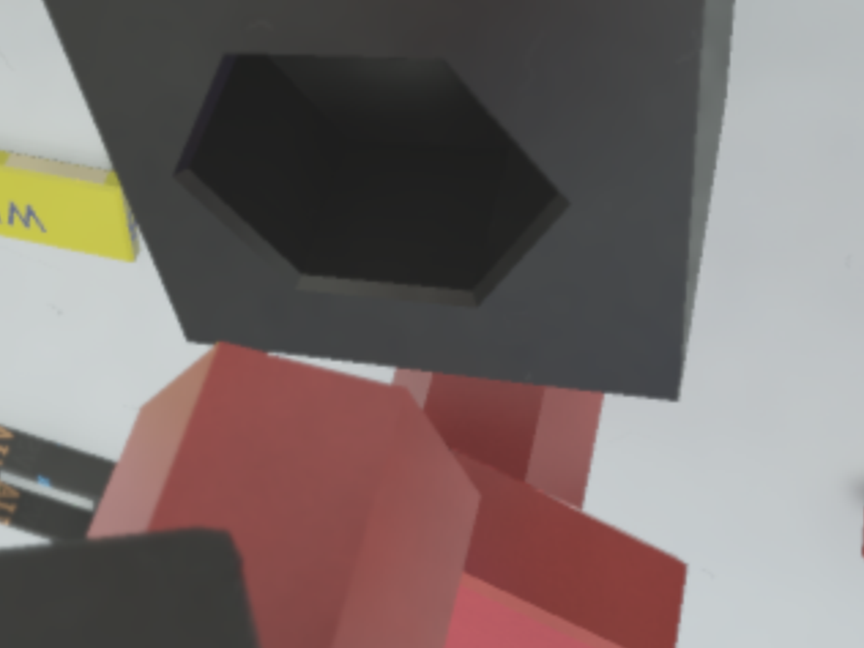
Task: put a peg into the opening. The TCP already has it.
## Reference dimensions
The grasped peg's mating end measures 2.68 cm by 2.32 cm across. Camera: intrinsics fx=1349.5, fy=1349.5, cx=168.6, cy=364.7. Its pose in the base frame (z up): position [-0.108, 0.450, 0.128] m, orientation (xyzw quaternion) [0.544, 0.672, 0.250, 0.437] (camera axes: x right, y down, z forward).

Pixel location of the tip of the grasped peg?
[305, 449]
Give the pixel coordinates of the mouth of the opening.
[359, 189]
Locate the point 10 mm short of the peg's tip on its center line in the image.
[268, 563]
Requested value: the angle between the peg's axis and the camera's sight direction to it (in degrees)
60°
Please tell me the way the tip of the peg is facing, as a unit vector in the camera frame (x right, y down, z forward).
[0.32, -0.79, 0.52]
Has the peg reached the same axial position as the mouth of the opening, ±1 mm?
No
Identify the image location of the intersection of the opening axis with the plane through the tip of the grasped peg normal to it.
[287, 411]
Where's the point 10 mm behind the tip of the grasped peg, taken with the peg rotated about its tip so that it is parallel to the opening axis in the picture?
[269, 566]
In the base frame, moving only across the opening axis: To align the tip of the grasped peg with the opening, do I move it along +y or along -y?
-y
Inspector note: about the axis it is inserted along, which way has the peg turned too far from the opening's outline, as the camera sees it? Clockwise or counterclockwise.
clockwise
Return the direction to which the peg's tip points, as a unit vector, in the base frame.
[0.03, 0.01, -1.00]
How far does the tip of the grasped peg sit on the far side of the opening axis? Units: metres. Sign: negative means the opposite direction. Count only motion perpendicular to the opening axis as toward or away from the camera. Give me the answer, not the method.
0.0048
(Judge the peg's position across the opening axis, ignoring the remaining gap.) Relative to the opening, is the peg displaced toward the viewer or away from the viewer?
Away from the viewer
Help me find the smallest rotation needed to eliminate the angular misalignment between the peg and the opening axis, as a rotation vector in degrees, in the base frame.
[0, 2, 0]
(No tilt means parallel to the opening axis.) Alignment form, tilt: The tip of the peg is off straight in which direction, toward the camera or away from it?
The tip is off straight by 2° away from the camera.
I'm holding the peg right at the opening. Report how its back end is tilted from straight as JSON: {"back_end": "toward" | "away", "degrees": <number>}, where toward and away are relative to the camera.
{"back_end": "toward", "degrees": 2}
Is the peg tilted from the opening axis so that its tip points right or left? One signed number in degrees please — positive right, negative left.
1
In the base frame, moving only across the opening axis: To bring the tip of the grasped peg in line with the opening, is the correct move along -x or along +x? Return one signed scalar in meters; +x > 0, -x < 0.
-0.0049
